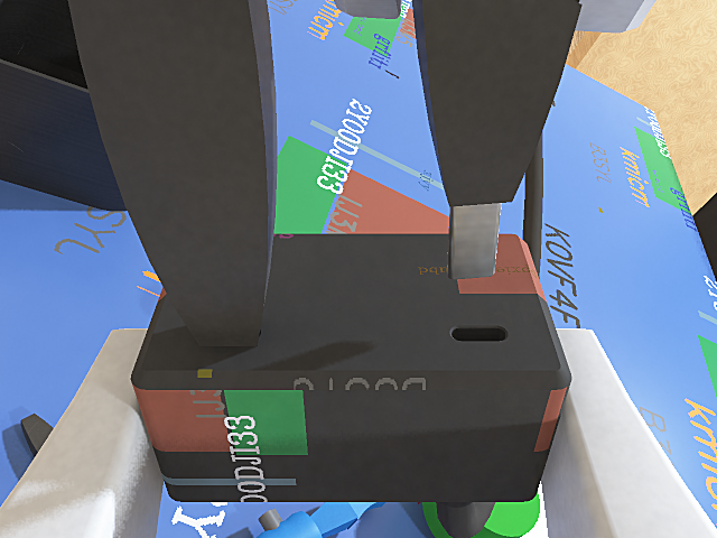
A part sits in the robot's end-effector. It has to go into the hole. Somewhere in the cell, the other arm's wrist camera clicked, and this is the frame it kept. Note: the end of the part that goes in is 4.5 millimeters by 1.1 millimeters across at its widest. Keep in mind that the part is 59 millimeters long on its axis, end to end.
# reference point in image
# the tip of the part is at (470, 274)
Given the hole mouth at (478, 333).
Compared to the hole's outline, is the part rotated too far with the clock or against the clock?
against

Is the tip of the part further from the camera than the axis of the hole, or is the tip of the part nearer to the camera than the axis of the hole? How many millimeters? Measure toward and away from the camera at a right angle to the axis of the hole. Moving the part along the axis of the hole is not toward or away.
3 mm further

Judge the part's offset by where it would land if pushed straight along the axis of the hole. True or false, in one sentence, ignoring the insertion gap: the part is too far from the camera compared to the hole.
True, it is too far from the camera.

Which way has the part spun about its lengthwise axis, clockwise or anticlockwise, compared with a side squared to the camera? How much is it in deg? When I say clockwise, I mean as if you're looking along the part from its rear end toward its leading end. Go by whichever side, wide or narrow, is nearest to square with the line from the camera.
14 degrees anticlockwise

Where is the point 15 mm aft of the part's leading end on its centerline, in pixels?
(481, 130)

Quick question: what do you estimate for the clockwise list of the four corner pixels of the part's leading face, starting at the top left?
(446, 272), (492, 269), (495, 276), (448, 280)

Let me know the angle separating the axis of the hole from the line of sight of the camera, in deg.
46

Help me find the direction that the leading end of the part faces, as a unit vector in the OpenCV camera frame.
[0.05, 0.78, 0.63]

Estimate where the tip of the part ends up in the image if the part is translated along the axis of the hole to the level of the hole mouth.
(466, 307)

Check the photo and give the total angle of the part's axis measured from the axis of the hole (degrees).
3
